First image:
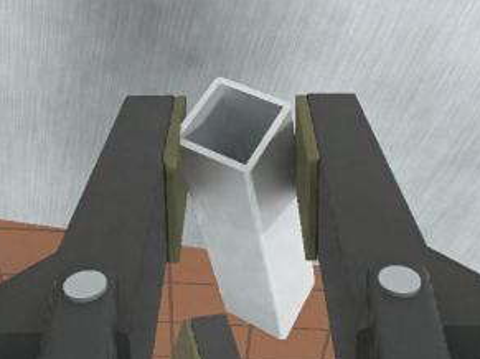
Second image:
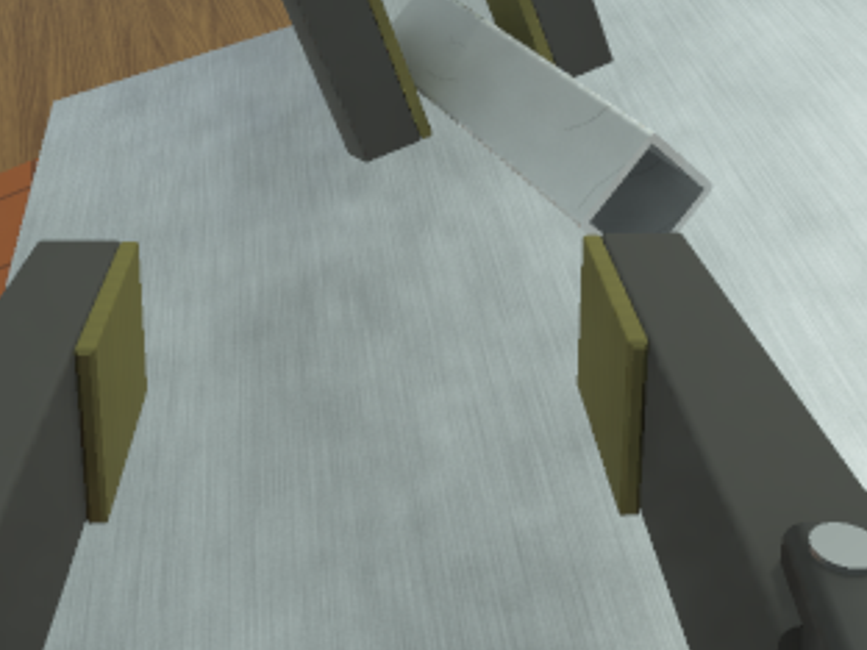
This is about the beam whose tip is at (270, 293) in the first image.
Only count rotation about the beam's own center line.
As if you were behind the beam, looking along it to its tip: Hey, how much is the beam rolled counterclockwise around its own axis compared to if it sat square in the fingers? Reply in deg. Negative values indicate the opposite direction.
-31

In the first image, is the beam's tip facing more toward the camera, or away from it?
away

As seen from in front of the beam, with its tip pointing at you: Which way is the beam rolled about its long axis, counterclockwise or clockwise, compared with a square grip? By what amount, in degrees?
counterclockwise, 31 degrees

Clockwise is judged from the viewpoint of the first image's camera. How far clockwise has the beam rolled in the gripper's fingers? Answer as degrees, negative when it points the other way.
31
